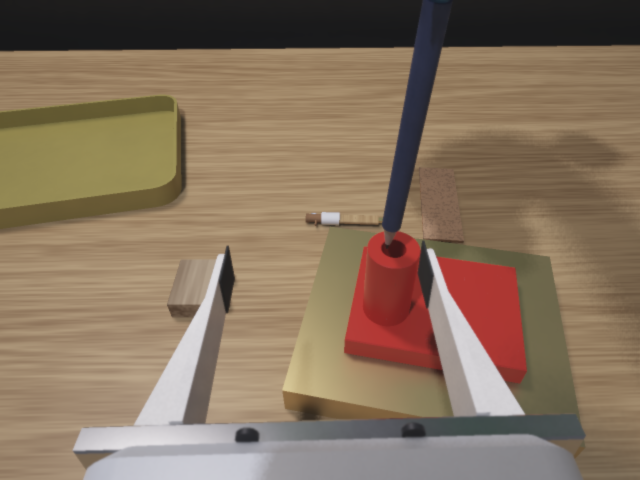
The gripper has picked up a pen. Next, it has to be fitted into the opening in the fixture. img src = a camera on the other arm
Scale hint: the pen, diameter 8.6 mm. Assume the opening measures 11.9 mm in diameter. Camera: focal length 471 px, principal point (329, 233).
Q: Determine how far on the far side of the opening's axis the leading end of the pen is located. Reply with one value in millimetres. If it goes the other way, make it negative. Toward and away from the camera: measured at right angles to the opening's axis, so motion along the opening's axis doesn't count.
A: -2.7
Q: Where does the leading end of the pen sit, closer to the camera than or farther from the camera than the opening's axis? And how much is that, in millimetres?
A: closer, 2.7 mm
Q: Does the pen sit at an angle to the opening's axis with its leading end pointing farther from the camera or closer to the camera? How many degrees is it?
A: farther, 3.6 degrees
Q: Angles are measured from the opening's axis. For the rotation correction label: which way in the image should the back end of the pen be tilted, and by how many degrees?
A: Left, 3.2°
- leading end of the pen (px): (386, 248)
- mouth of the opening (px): (393, 248)
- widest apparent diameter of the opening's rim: 25 px
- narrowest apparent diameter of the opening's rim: 18 px
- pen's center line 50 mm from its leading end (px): (403, 165)
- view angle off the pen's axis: 41.1 degrees
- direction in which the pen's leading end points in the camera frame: [-0.04, 0.67, 0.74]
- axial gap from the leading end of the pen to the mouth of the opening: 2.1 mm
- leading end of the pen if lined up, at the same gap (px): (394, 245)
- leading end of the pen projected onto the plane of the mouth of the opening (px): (386, 251)
